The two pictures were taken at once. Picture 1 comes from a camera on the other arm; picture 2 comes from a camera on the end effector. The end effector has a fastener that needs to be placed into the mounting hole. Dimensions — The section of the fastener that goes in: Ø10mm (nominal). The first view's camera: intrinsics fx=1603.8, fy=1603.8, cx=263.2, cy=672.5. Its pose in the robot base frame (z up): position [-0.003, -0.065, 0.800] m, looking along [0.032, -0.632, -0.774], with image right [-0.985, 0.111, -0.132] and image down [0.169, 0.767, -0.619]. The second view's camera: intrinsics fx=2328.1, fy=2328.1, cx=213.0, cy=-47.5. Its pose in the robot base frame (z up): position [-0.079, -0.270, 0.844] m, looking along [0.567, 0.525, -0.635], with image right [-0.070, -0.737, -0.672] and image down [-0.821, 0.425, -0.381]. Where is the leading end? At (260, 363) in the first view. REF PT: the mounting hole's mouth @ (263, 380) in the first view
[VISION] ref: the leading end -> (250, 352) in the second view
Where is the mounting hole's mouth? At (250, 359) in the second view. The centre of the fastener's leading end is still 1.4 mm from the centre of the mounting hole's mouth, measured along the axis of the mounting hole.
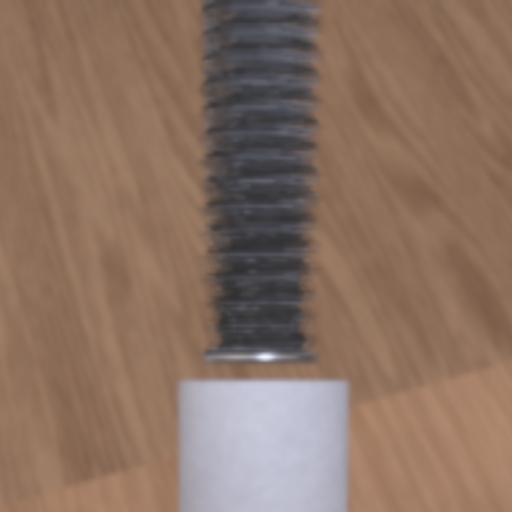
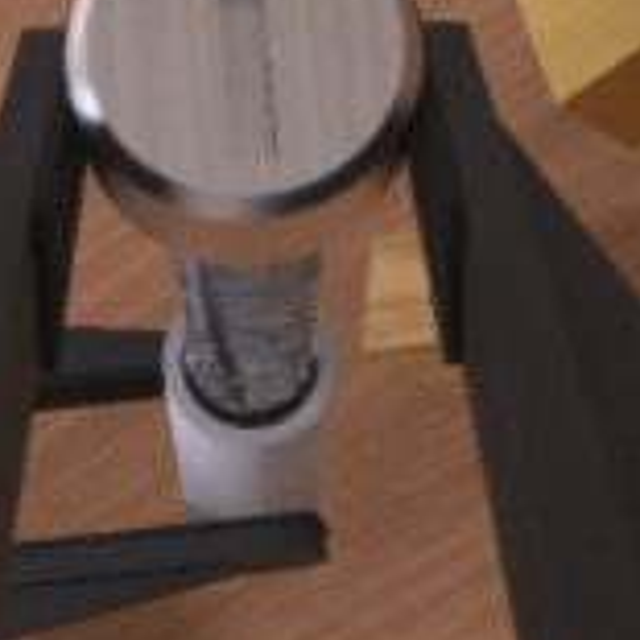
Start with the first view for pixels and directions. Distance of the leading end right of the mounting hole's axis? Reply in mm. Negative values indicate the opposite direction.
-0.2

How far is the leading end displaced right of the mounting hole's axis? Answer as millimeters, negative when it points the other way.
-0.2

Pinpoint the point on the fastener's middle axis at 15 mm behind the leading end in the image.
(260, 167)

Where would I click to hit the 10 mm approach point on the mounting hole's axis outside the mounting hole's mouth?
(263, 251)

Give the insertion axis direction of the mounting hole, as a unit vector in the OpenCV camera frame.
[0.00, 0.98, 0.18]

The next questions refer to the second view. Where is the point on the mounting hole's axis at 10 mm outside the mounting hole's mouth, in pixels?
(249, 324)

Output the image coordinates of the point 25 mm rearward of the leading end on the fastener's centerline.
(248, 255)

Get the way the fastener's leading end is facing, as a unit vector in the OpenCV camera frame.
[0.02, 0.42, 0.91]

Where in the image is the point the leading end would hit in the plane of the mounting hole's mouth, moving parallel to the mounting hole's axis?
(250, 356)

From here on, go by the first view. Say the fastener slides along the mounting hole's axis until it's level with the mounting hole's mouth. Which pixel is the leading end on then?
(260, 380)

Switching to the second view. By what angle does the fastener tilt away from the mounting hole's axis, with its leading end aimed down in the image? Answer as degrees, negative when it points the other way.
0
